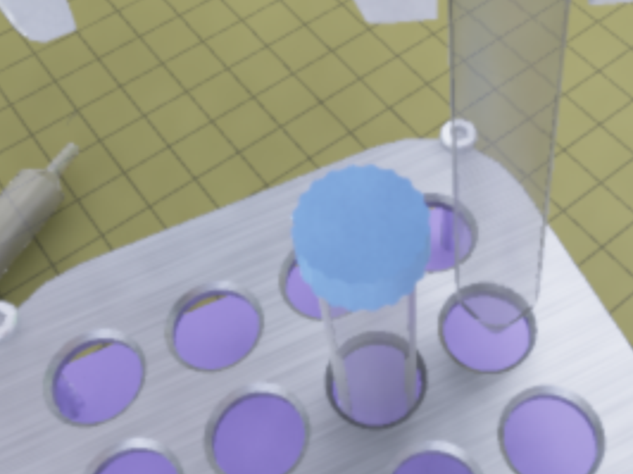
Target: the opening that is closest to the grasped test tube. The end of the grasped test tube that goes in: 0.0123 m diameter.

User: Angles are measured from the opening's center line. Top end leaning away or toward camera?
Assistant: away
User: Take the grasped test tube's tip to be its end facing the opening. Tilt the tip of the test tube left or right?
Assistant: Left
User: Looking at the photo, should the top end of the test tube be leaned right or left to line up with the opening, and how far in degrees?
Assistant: Right, 4°
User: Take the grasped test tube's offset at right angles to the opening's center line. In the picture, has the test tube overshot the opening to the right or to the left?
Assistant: It has overshot to the right.
